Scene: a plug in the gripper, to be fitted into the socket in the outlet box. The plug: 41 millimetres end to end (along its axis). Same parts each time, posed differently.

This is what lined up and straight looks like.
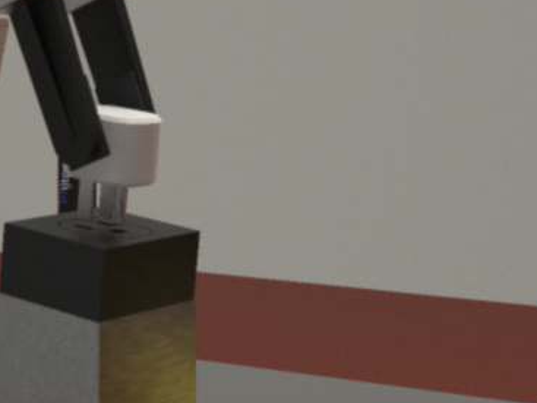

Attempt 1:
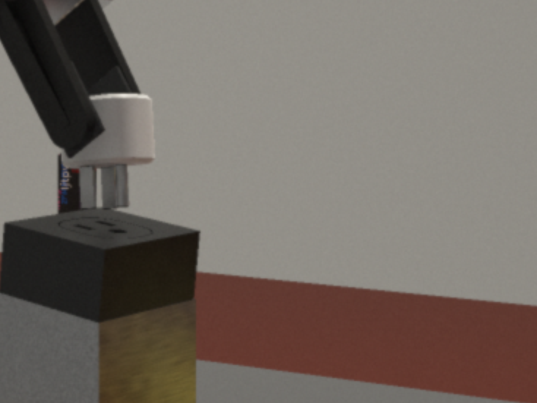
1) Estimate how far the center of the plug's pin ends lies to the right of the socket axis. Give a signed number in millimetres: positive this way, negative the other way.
+1.2

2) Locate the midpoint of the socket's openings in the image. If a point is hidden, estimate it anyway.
(105, 228)

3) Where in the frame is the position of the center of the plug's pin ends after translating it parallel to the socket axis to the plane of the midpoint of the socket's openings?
(108, 227)

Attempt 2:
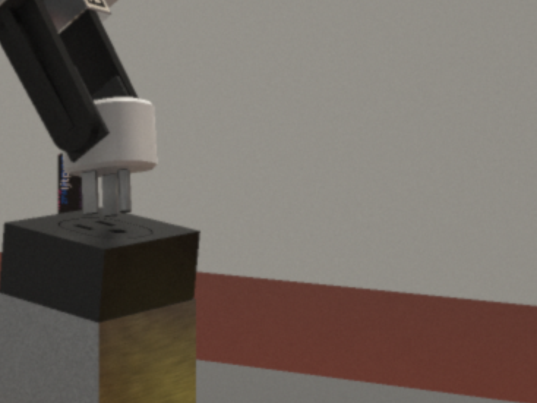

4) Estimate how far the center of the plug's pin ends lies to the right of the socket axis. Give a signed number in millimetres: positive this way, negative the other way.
+2.2

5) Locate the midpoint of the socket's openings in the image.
(105, 228)

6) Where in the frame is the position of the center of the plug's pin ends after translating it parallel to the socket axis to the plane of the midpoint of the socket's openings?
(111, 228)

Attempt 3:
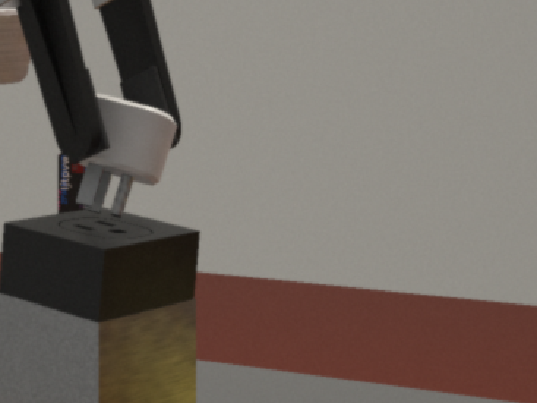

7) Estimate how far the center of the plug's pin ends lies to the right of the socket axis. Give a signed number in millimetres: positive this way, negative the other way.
-2.3

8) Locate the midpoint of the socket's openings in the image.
(105, 228)

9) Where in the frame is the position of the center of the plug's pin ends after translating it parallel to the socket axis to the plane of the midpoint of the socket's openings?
(99, 228)

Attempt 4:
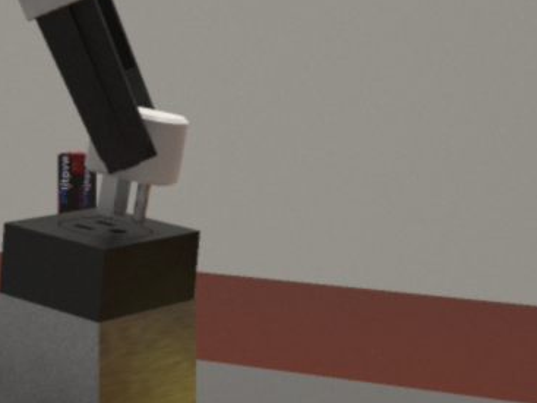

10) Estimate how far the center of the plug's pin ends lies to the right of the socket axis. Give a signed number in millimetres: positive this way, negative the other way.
+6.3

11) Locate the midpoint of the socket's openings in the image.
(105, 228)

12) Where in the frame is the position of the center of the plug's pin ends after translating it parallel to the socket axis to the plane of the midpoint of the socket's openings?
(122, 228)

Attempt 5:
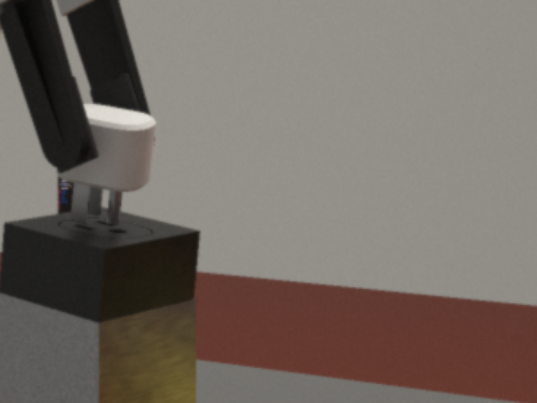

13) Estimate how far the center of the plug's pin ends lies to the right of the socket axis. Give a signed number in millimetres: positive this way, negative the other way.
-2.9

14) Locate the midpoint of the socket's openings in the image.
(105, 228)

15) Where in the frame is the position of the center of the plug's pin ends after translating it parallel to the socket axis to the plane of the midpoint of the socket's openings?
(97, 226)

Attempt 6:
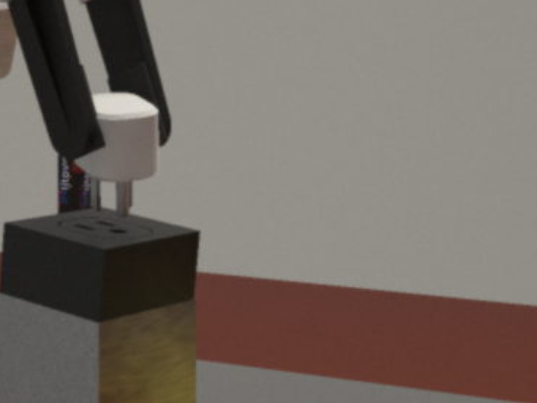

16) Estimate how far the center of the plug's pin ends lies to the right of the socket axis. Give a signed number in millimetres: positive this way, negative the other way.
+3.7

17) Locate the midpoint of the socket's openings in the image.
(105, 228)

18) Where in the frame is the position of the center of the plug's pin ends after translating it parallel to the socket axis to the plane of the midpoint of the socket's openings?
(115, 230)

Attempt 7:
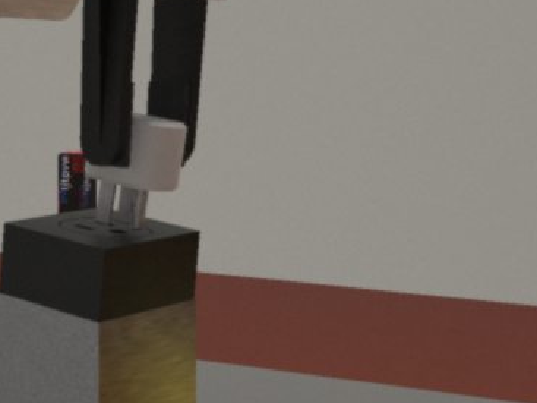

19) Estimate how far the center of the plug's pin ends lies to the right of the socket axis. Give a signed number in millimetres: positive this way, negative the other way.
+6.8

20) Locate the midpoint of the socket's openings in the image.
(105, 228)

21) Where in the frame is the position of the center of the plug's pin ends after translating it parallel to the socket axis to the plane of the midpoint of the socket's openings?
(123, 231)
